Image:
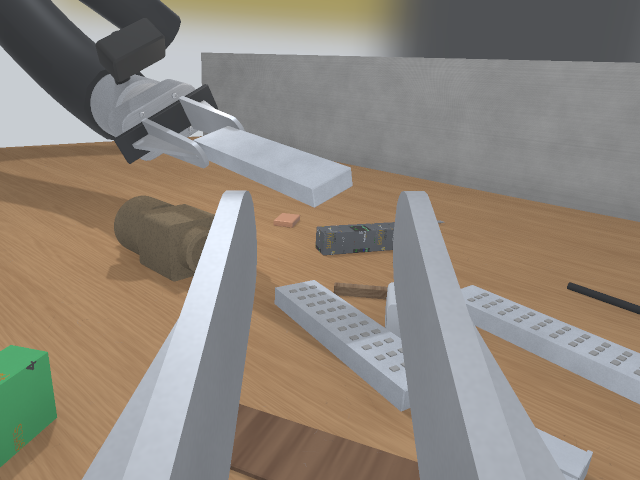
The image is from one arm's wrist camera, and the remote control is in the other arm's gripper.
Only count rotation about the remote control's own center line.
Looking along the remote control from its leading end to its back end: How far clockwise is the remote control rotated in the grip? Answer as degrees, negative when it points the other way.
+11

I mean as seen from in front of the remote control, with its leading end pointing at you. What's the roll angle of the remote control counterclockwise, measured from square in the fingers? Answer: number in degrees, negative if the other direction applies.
-11

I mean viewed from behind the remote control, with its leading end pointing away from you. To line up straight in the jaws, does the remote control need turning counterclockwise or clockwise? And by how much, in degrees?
11 degrees clockwise

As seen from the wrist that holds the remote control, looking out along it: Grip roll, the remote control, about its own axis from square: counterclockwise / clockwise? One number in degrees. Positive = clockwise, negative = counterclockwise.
-11
